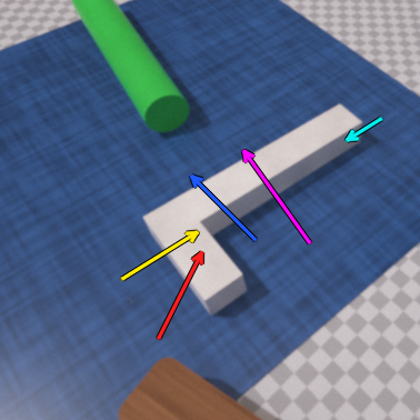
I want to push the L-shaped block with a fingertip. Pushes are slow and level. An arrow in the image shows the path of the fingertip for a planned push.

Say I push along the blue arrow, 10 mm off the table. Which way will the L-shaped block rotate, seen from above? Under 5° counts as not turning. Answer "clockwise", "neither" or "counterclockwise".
clockwise
